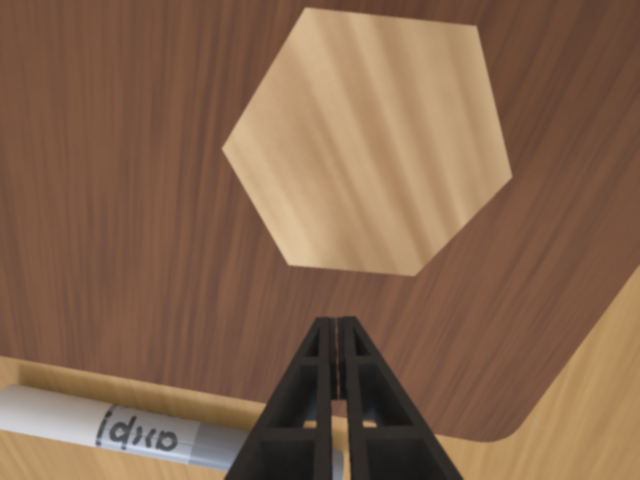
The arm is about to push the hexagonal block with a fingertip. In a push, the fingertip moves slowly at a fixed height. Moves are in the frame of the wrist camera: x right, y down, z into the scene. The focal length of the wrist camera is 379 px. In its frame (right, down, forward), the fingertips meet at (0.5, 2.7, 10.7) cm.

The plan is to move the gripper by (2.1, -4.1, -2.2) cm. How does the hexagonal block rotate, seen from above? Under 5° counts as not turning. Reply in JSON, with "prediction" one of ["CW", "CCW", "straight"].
{"prediction": "CCW"}

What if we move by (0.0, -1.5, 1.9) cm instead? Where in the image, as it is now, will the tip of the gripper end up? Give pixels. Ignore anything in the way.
(334, 275)

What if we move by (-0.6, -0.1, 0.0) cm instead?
(314, 331)
